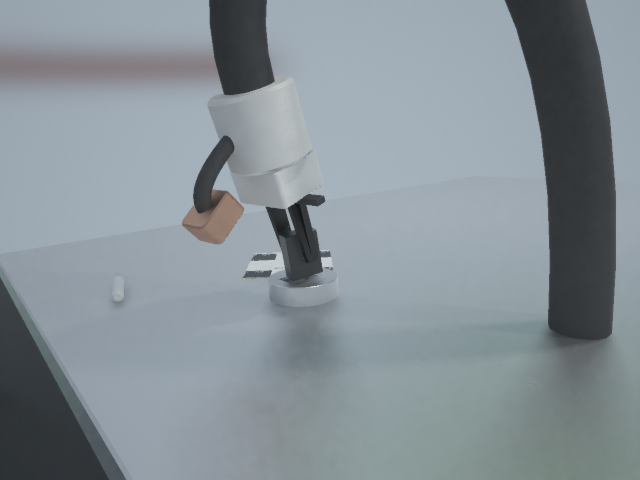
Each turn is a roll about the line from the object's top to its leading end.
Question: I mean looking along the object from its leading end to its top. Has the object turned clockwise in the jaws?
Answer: no
